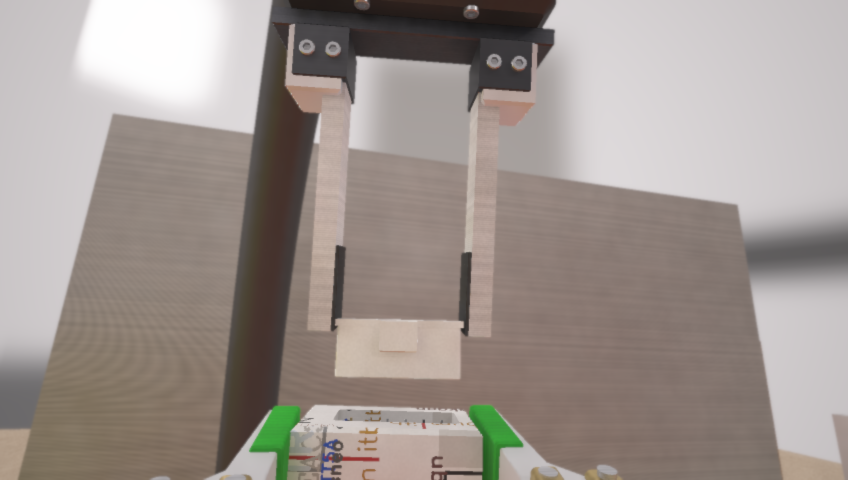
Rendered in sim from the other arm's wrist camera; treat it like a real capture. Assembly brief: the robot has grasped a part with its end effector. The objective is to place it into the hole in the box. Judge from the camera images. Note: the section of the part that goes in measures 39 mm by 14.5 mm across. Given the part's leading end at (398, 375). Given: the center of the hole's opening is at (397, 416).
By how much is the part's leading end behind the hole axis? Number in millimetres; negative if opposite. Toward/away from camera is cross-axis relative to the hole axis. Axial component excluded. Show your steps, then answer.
Leading end at (398, 375), hole at (397, 416)
Gap along the axis ≈ 13.3 mm
Pushed straight in, it lands at (396, 418)
Its miss has a component of 2.2 px toward the viewer
Scale that way ≈ 0.77 px/mm
Offset = 2.2 / 0.77 = 2.9 mm
So: -2.9

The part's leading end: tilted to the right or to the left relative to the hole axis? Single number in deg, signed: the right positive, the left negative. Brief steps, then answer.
Leading end at (398, 375)
10 mm back along its center line: (399, 343)
If it were straight, that would be at (400, 343)
The difference has a component of 0.6 px to the left
At about 3.04 px/mm, that's 0.6 / 3.04 = 0.2 mm
Its back end leans asin(0.2 / 10) = 1° that way, so its leading end points to the right
So: 1

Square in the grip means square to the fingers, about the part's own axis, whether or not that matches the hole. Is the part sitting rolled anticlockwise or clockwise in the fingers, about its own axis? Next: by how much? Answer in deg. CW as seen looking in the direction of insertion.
4 deg clockwise

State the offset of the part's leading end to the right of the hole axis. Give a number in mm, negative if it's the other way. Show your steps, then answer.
Leading end at (398, 375), hole at (397, 416)
Gap along the axis ≈ 13.3 mm
Pushed straight in, it lands at (396, 418)
Its miss has a component of 0.3 px to the left
Scale that way ≈ 3.11 px/mm
Offset = 0.3 / 3.11 = 0.1 mm
So: -0.1

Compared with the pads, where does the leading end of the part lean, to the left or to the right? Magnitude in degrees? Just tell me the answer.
1 deg right

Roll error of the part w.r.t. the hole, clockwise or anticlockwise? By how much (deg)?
4 deg clockwise

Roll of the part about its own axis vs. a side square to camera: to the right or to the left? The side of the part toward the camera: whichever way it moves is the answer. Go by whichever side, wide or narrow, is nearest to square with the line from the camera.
left

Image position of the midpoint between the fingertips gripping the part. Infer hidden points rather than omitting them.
(400, 329)

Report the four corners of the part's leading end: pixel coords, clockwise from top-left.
(333, 377), (343, 370), (457, 373), (460, 379)

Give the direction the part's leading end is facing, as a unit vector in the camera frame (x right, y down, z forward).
[-0.02, 0.98, -0.18]

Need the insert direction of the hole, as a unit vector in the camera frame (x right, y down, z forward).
[-0.04, 0.98, -0.18]

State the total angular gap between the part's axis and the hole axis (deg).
1
